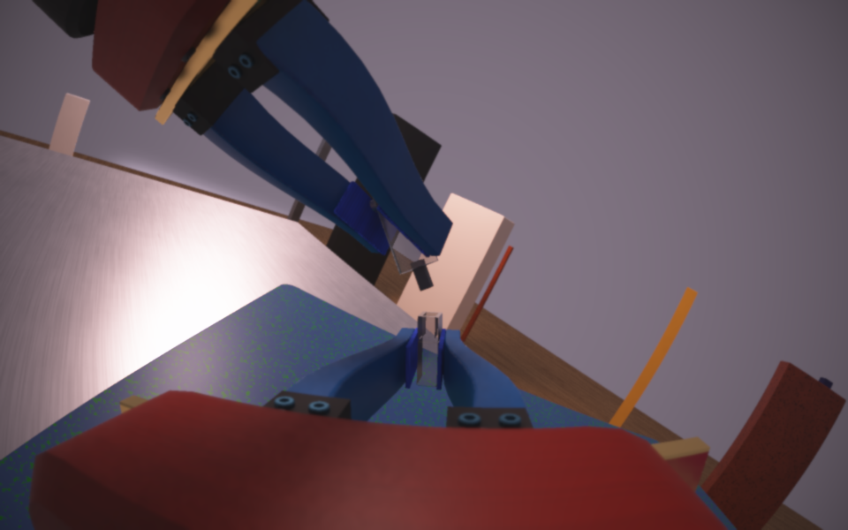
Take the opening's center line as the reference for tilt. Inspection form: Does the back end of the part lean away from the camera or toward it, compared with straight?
The back end leans 6° away from the camera.
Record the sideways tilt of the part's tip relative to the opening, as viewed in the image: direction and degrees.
Right, 21°
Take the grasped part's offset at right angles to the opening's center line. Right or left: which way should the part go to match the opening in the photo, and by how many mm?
Right, 1.8 mm
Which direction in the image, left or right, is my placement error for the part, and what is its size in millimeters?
Left, 1.8 mm
